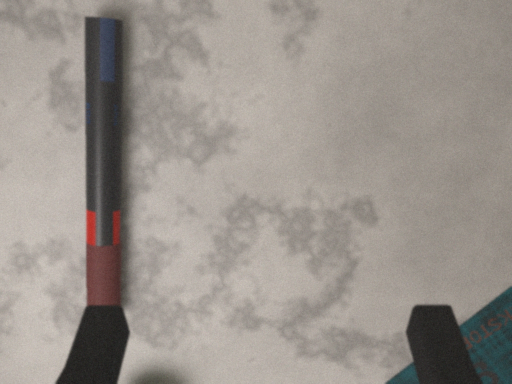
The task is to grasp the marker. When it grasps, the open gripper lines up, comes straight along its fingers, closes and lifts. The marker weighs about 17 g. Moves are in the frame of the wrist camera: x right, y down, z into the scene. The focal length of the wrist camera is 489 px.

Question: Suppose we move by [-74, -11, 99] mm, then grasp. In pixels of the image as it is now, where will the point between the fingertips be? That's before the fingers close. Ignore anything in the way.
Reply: [105, 240]

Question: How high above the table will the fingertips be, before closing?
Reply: 10 mm

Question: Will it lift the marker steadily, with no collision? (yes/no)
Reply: yes

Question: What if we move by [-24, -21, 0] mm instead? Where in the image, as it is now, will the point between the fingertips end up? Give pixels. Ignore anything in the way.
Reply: [177, 242]

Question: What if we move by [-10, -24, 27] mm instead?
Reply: [233, 223]

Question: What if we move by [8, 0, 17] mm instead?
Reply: [292, 304]

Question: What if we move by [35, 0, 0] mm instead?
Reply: [395, 319]
